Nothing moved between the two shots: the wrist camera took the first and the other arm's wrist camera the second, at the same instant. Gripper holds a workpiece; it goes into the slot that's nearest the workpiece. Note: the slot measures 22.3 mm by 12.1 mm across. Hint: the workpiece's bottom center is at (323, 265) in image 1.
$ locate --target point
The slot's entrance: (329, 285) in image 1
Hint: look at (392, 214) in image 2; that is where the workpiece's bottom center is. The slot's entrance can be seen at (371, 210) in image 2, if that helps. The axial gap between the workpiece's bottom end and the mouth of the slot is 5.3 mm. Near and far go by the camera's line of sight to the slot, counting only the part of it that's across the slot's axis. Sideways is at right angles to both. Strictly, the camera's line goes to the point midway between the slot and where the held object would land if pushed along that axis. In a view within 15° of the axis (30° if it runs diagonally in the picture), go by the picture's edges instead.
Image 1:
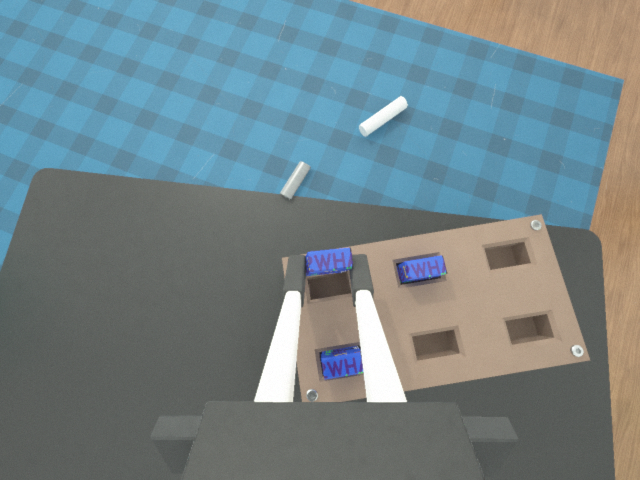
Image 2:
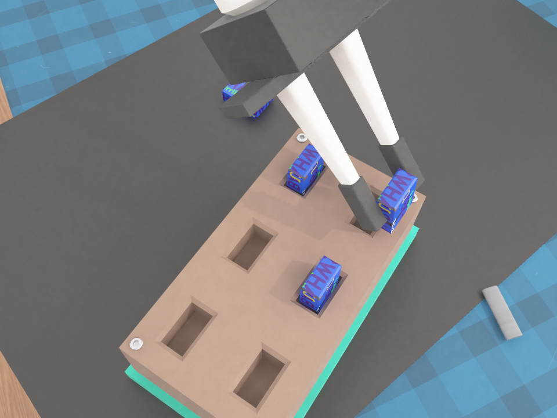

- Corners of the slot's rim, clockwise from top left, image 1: (307, 277), (347, 270), (351, 293), (310, 300)
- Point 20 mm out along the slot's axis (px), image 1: (329, 282)
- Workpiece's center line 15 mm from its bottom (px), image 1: (327, 262)
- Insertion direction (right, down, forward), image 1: [0.04, 0.21, 0.98]
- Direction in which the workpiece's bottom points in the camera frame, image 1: [-0.10, 0.18, 0.98]
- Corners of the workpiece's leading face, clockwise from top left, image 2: (395, 196), (409, 204), (390, 232), (376, 224)
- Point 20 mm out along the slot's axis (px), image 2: (377, 189)
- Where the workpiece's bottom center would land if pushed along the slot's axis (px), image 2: (390, 219)
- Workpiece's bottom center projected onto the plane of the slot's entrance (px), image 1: (323, 266)
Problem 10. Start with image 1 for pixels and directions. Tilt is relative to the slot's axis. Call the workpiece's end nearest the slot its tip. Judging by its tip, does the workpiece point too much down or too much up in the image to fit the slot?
up
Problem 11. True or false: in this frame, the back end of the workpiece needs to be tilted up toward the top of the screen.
True
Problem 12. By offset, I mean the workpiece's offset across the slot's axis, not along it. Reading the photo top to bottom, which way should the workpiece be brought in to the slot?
Toward the bottom
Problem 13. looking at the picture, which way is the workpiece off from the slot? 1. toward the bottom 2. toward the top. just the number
2
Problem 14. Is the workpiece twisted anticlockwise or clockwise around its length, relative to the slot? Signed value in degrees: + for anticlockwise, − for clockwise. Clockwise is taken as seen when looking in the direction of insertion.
-2
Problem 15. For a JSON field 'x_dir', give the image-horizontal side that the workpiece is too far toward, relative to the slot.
left
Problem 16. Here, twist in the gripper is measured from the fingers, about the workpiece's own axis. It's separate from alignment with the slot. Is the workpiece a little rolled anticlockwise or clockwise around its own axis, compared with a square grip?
Anticlockwise
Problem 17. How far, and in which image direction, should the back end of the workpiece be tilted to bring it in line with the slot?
8° to the left
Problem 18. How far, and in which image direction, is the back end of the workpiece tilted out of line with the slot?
8° to the right
